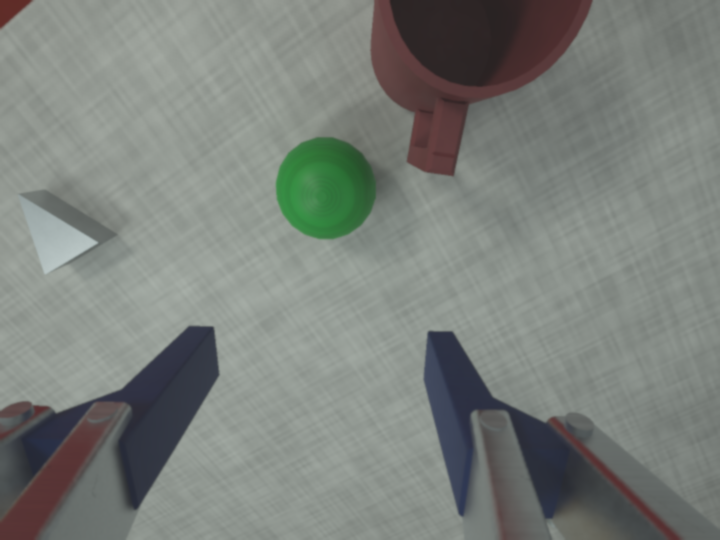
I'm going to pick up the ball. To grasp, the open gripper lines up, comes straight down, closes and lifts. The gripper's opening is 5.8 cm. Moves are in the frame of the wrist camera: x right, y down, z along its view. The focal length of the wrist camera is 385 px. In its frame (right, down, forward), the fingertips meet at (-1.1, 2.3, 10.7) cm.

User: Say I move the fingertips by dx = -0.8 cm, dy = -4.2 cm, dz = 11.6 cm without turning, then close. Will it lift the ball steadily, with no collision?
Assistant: No.

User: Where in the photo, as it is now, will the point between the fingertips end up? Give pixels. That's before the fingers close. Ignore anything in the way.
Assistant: (327, 238)
